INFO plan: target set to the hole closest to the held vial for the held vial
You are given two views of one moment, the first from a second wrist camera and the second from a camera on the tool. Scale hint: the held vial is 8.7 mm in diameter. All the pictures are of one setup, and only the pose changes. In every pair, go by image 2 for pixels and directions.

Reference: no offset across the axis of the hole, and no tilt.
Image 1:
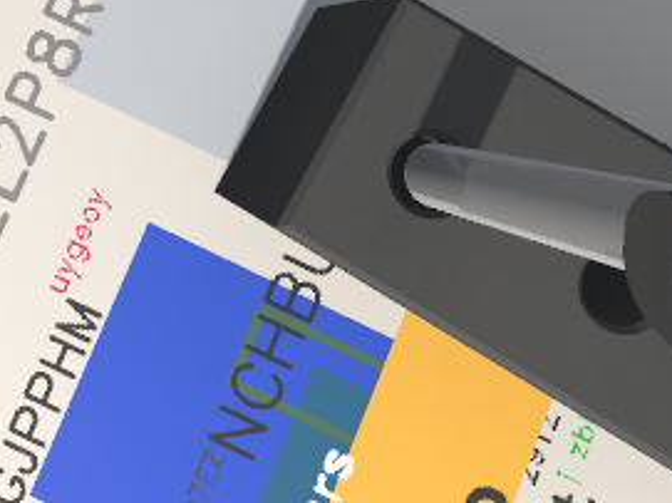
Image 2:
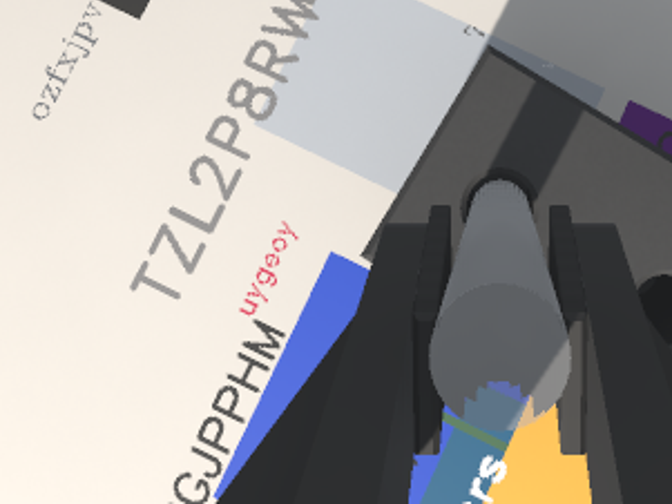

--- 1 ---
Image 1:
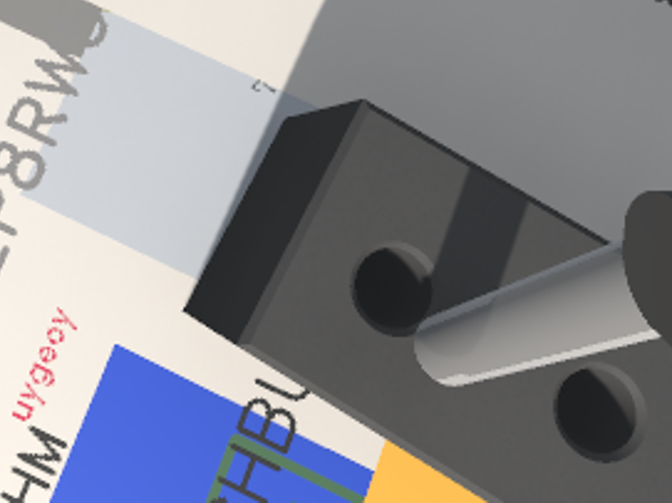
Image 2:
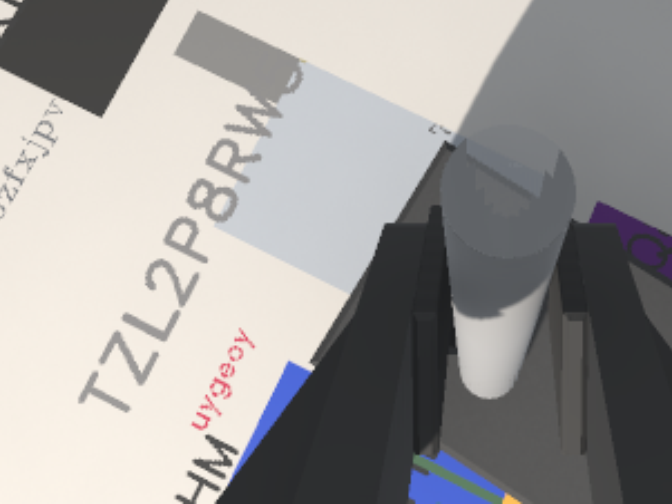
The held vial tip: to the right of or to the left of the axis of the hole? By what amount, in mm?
5 mm right

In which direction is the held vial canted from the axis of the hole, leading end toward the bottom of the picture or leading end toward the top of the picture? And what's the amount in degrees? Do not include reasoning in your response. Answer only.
14.1° down

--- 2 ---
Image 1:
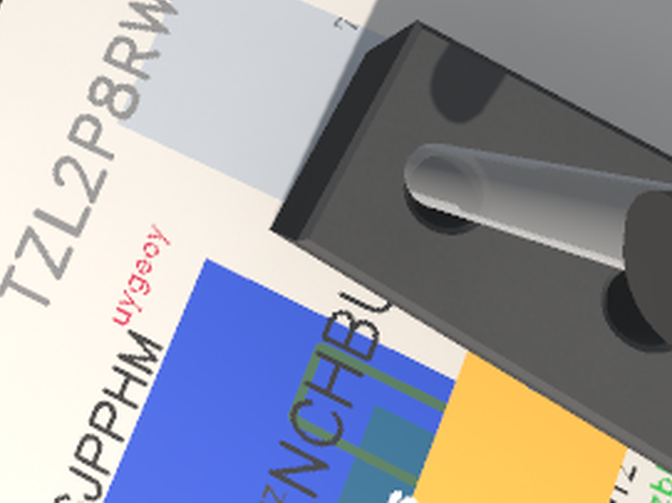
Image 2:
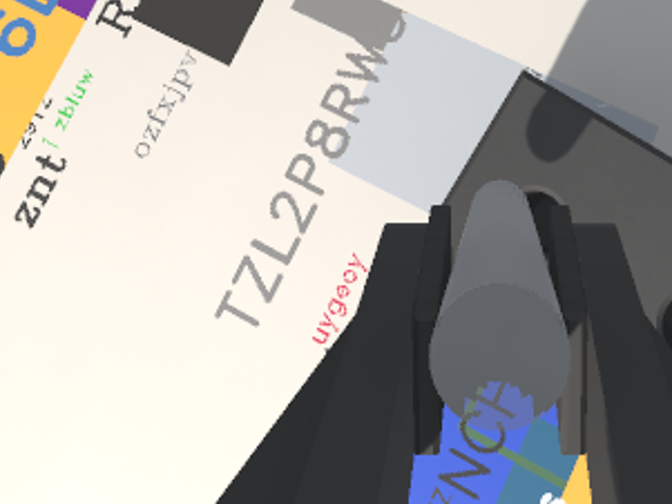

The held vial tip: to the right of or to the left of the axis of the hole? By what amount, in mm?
4 mm left

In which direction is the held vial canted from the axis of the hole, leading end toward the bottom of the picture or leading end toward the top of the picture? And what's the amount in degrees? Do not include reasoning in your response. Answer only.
6.0° up

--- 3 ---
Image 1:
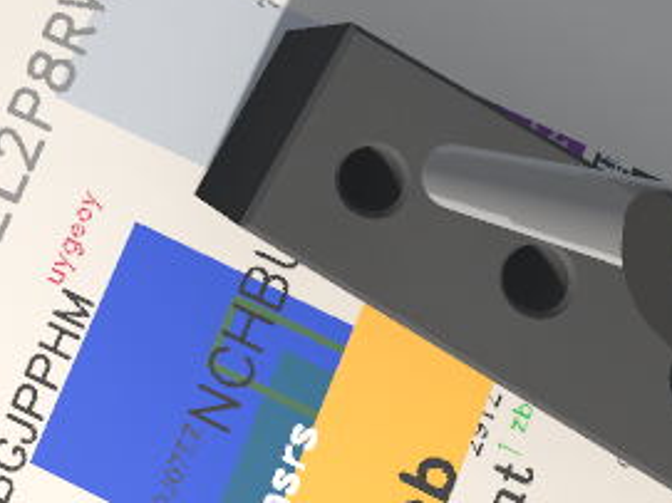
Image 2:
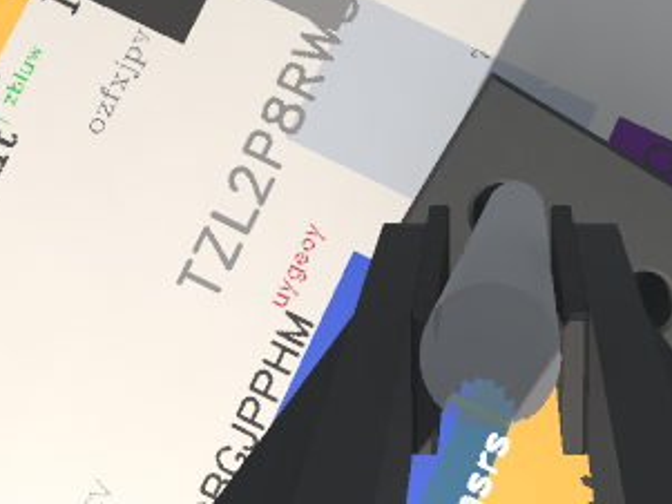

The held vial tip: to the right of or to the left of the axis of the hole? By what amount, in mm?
2 mm right

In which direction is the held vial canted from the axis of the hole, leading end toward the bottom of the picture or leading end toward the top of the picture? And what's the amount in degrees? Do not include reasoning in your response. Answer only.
0.1° down

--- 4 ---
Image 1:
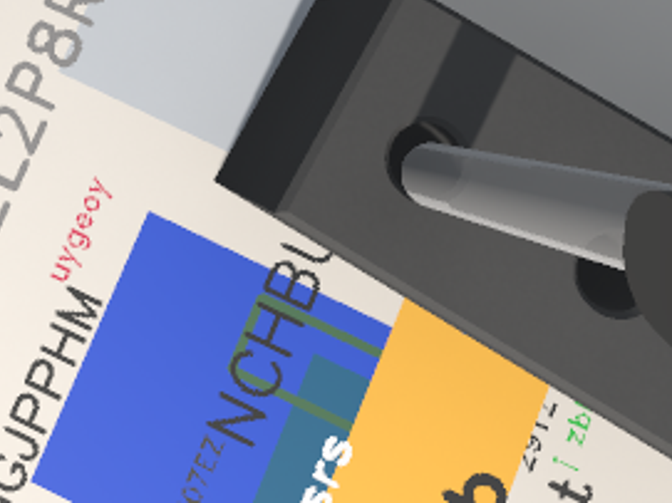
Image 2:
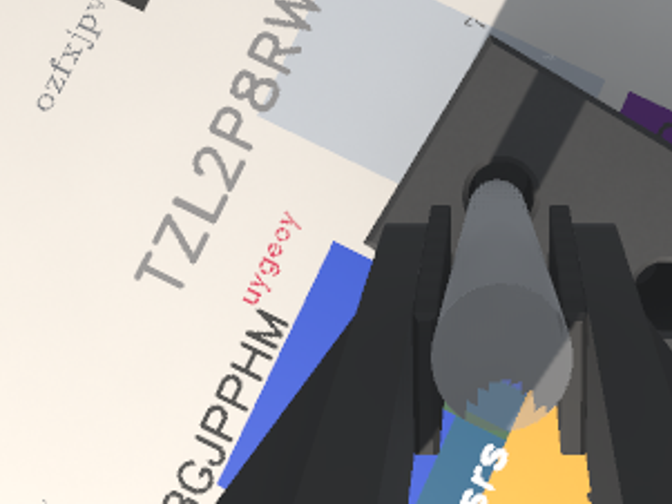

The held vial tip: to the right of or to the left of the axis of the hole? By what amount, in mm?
1 mm left

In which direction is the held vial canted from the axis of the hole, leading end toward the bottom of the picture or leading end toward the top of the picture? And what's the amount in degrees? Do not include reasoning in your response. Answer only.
0.0°

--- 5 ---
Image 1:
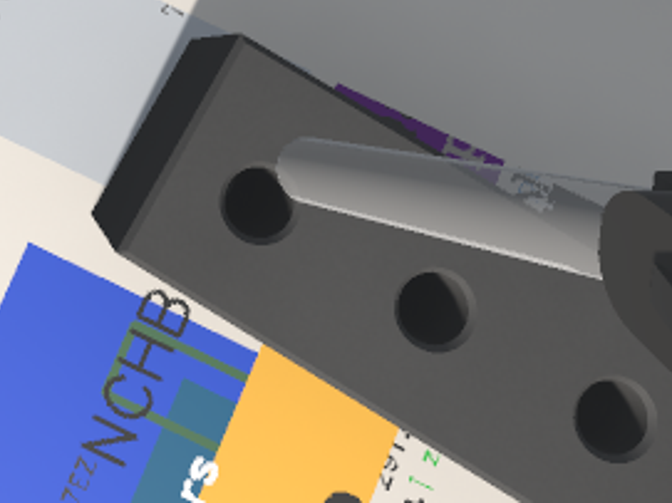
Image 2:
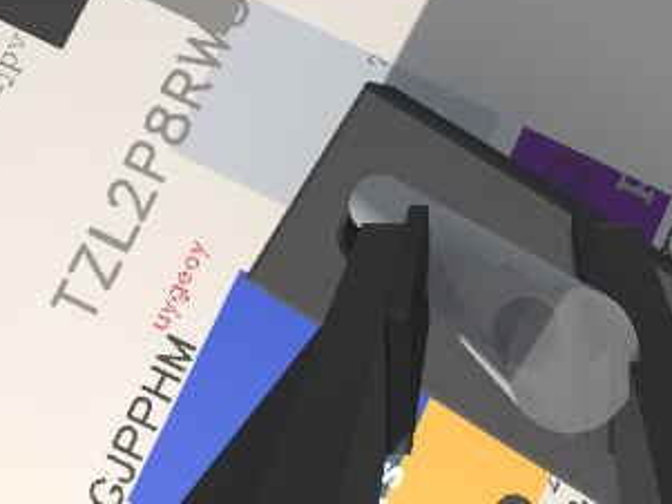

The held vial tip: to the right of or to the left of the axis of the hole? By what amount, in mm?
2 mm right

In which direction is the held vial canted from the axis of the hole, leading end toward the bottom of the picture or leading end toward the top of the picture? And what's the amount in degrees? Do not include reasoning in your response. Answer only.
0.8° up
